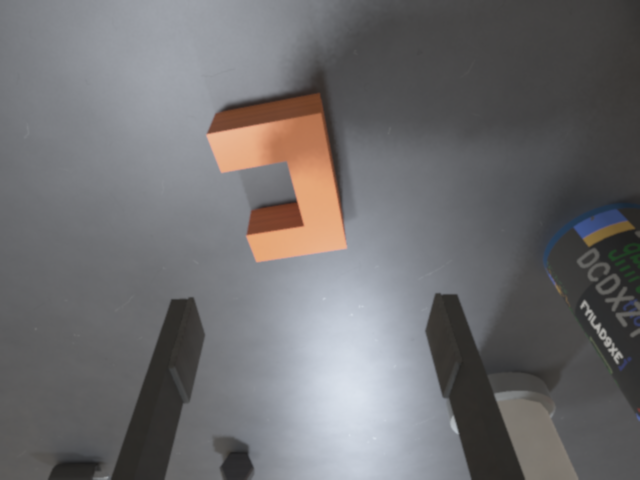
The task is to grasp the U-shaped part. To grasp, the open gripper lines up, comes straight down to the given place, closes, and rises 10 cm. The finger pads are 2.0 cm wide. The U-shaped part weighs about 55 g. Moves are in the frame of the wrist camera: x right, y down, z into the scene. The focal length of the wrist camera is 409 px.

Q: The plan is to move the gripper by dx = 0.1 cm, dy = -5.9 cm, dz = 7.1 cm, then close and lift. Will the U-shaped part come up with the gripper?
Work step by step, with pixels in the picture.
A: Open fingertips: (243, 174) and (394, 172)
Their height above the table: 0.7 cm
Way in: clear.
The fingers overlap it by 1.5 cm from their tips.
Width at the pads: 2.1 cm
Once gripped, the pads press on it head-on.
Weight: about 55 g
Center of mass: (293, 183), 1.1 cm horizontally from the middle of where it's gripped
The pads can hold that.
Answer: Yes.

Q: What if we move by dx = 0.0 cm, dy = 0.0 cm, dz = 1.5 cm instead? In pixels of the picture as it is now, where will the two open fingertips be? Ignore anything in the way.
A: (212, 308) and (418, 305)

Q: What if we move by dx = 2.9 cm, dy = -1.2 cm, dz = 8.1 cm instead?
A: (300, 266) and (443, 263)

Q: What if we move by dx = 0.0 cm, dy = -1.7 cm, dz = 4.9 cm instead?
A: (231, 259) and (400, 256)
